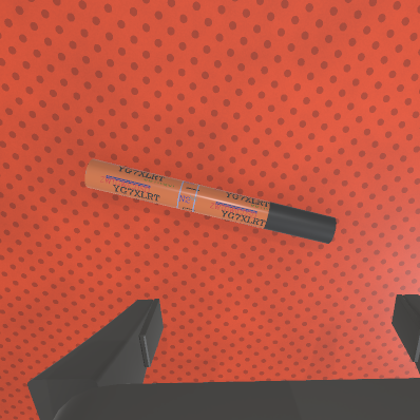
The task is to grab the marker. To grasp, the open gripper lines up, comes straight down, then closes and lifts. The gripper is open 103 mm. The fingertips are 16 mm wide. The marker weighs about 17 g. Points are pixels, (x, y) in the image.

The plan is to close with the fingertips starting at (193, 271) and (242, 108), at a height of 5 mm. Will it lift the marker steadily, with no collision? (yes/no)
yes
